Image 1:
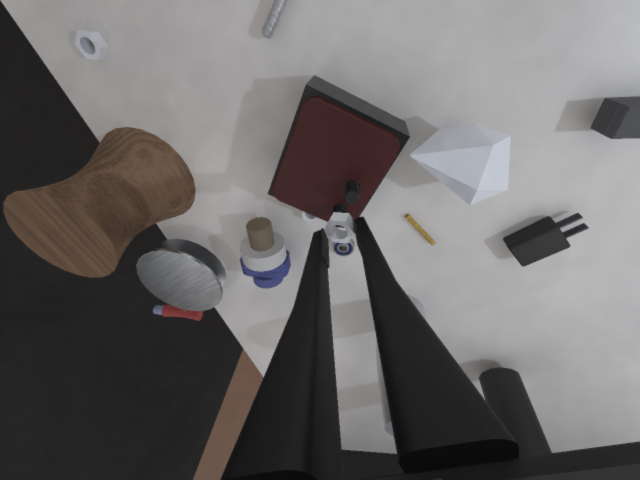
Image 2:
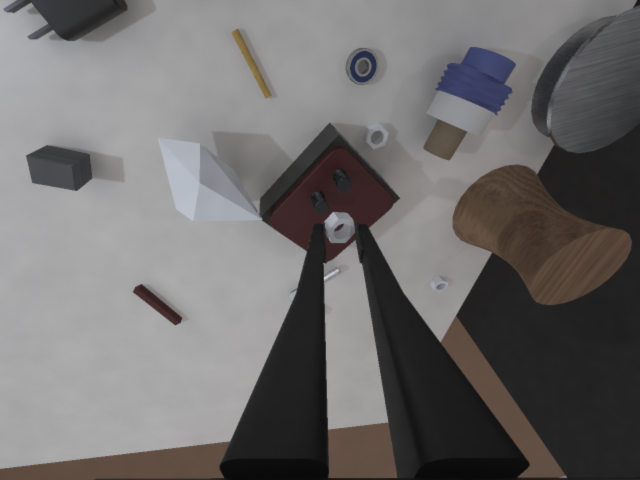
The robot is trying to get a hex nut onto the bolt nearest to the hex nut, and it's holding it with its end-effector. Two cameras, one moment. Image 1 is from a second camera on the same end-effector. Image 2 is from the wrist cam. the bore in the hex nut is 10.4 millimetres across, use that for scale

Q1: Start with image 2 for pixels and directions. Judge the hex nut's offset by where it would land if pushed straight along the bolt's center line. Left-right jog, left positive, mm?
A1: 6 mm

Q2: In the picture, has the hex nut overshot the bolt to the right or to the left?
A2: It has overshot to the right.

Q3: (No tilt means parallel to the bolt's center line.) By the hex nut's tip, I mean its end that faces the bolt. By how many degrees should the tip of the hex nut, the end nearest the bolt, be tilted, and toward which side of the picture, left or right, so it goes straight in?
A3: 10° to the right

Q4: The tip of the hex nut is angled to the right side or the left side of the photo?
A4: It is angled to the left side.
